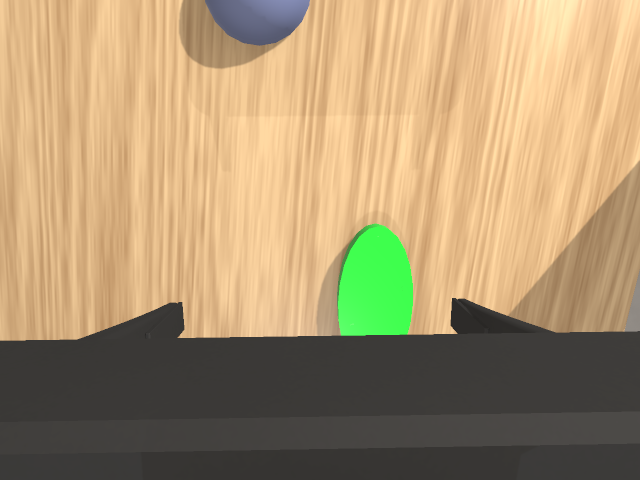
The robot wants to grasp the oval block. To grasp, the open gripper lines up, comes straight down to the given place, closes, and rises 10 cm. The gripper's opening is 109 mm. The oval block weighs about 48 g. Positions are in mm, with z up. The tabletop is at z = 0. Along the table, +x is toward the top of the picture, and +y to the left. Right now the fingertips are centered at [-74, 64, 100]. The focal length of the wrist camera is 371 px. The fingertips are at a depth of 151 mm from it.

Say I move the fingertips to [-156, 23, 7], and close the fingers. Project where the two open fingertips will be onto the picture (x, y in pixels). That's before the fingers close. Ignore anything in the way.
[298, 377] and [454, 374]

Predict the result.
A finger catches its edge, and pushes it aside.

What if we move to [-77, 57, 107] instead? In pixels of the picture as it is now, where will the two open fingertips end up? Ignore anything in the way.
[198, 328] and [476, 324]

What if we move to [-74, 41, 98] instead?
[241, 313] and [505, 310]
